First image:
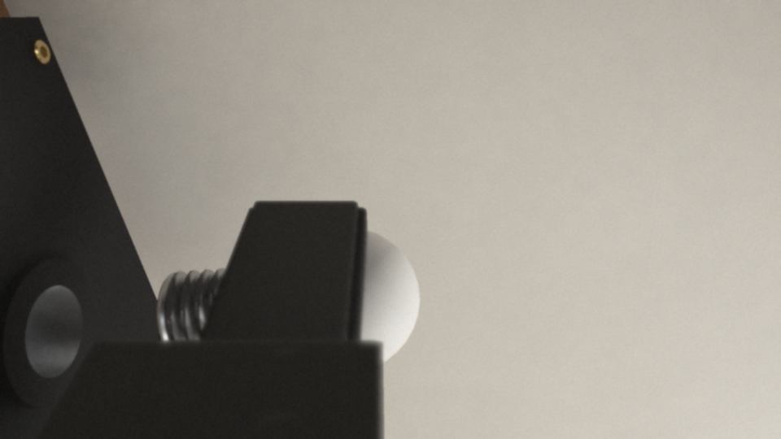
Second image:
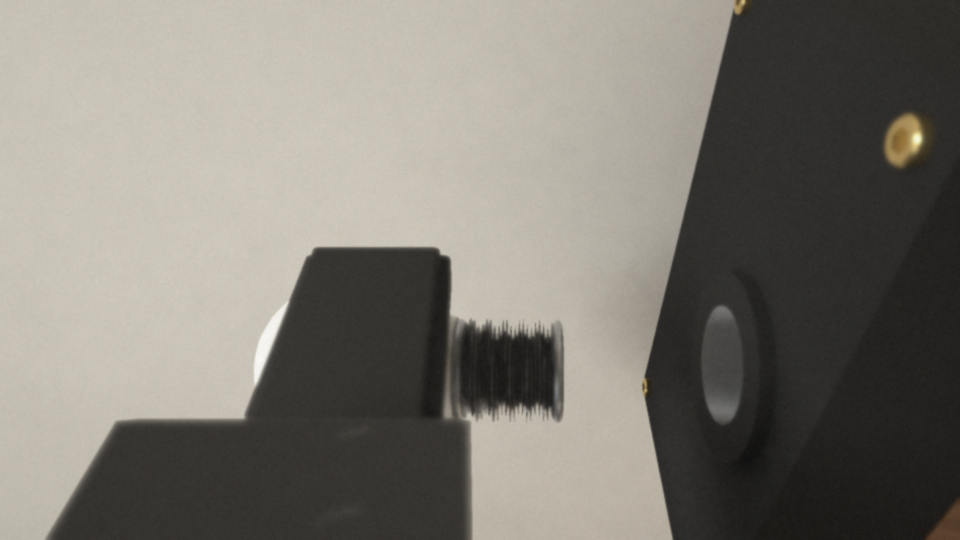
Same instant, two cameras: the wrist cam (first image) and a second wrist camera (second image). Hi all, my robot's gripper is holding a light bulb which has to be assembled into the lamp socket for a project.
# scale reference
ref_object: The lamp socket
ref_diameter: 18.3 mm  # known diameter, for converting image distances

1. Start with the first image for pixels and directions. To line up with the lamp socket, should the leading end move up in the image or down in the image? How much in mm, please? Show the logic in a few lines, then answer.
Leading end at (174, 312), lamp socket at (56, 330)
Gap along the axis ≈ 24.3 mm
Pushed straight in, it lands at (49, 318)
Its miss has a component of 12.4 px up in the image
Scale that way ≈ 5.08 px/mm
Offset = 12.4 / 5.08 = 2.4 mm
So: down, 2.4 mm

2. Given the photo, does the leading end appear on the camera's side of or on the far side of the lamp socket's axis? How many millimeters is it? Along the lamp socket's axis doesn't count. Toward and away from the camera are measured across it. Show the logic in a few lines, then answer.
The first image: leading end at (174, 312), lamp socket at (56, 330)
The second image: leading end at (561, 371), lamp socket at (720, 364)
Let g be the gap along the axis, d the offset away from the first image's camera, and s the offset downward in the first image
s ≈ -2.4 mm
In the first image it looks 19.5 mm out along the axis: 0.85 g + 0.52 d + 0.01 s = 19.5
In the second image it looks 2.3 mm across the axis (down is positive): -1.0 d + 0.05 s = 2.3
Solving: g = 24.4 mm, d = -2.4 mm
So: camera's side, 2.4 mm

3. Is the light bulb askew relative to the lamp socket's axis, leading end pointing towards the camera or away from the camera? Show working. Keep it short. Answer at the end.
If it were straight, the light bulb would be seen about 69° from end-on
It's seen about 67° from end-on
Its back end leans 69 - 67 = 2° towards the camera, so its leading end points away from the camera
So: away

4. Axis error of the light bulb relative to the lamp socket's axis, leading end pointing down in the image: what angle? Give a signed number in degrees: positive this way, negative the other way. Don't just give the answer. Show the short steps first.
Leading end at (174, 312)
30 mm back along its center line: (322, 300)
If it were straight, that would be at (323, 305)
The difference has a component of 5.0 px up in the image
At about 4.95 px/mm, that's 5.0 / 4.95 = 1.0 mm
Its back end leans asin(1.0 / 30) = 2° that way, so its leading end points down in the image
So: 2
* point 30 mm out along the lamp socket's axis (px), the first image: (206, 323)
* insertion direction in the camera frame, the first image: [-1.00, 0.04, -0.05]
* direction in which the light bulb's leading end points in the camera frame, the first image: [-1.00, 0.08, -0.03]
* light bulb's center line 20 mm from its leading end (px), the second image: (438, 368)
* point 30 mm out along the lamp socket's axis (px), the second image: (526, 355)
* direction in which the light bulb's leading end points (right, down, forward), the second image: [1.00, 0.01, -0.08]
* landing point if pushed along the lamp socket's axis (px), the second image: (714, 378)

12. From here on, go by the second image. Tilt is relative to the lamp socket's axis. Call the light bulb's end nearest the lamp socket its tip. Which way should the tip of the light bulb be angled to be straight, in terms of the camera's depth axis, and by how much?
Away from the camera, 2°

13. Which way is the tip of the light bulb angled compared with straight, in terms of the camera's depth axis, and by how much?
Toward the camera, 2°
